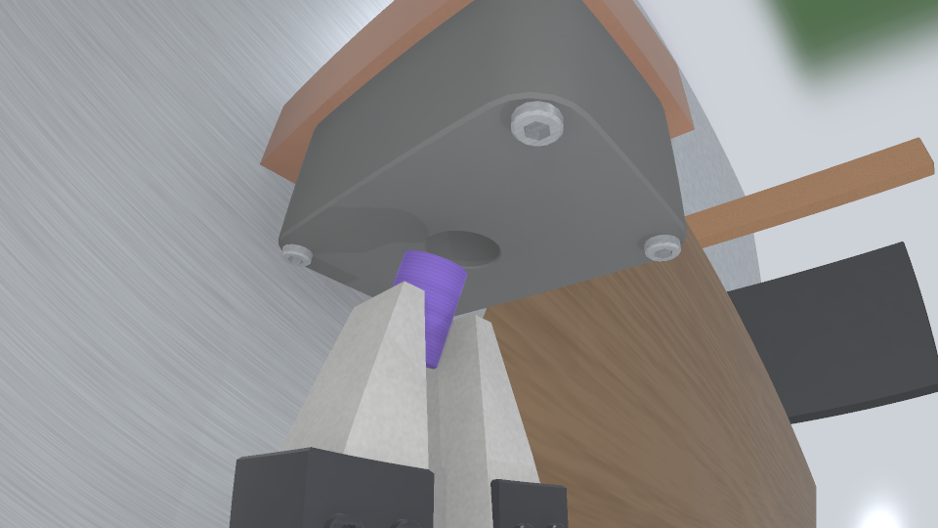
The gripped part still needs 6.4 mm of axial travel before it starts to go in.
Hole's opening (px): (462, 251)
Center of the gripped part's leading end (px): (435, 264)
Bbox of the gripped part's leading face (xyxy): [404, 250, 467, 277]
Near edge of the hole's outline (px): (465, 232)
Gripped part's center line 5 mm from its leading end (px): (426, 292)
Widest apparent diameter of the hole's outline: 75 px
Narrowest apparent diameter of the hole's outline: 36 px
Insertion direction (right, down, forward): [0.09, -0.89, 0.45]
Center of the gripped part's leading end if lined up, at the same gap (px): (458, 282)
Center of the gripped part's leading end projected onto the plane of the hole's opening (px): (440, 231)
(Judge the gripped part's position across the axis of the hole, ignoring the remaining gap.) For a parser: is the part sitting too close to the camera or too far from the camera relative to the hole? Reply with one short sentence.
It is too close to the camera.
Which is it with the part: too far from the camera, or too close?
Too close to the camera, 6.2 mm.
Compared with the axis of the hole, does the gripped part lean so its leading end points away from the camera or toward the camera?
Toward
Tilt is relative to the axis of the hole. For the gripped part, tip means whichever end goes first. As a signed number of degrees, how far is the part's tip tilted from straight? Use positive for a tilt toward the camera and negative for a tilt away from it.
+11.8°
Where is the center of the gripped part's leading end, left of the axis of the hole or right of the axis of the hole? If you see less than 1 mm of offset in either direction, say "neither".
Left
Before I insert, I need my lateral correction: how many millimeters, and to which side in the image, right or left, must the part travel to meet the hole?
4.3 mm, right
